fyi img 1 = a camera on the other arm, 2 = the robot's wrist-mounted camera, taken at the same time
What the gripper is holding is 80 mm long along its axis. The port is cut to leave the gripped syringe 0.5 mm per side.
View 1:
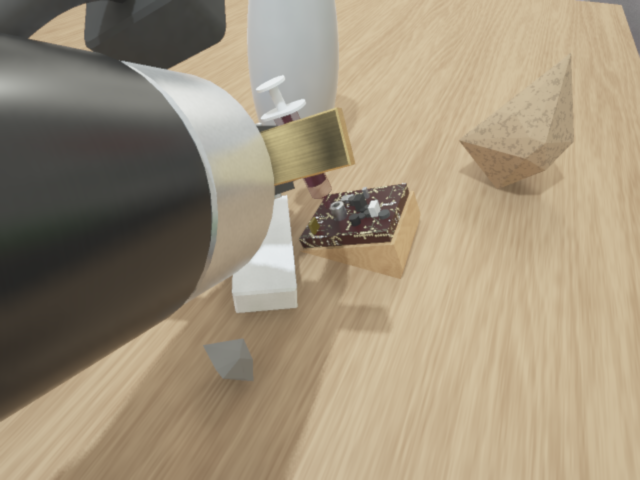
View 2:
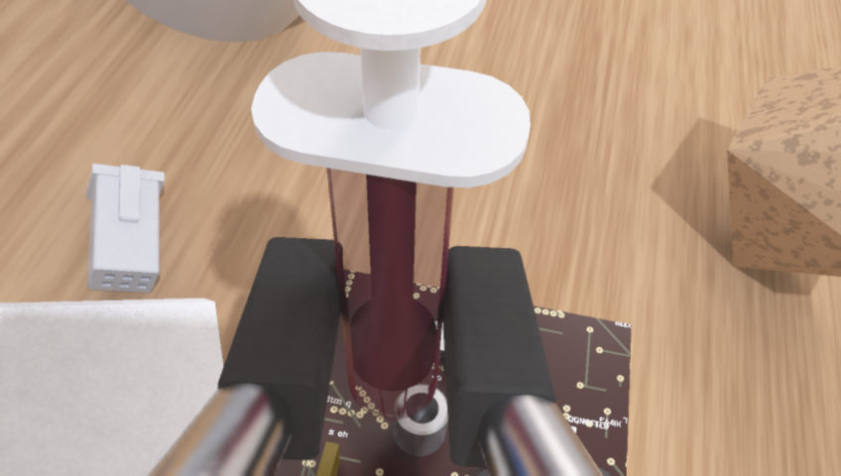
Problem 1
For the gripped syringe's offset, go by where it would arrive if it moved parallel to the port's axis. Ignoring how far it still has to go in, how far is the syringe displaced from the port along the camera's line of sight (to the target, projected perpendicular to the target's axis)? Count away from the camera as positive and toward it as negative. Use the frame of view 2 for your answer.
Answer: -1 mm

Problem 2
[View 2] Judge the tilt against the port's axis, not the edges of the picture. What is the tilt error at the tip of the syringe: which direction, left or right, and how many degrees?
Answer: Right, 2°

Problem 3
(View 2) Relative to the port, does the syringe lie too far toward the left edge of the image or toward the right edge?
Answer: It lies too far toward the left edge.

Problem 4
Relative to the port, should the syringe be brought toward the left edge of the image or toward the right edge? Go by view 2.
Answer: It should be brought toward the right edge.

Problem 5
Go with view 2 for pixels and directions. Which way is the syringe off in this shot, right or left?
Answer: It's off to the left.
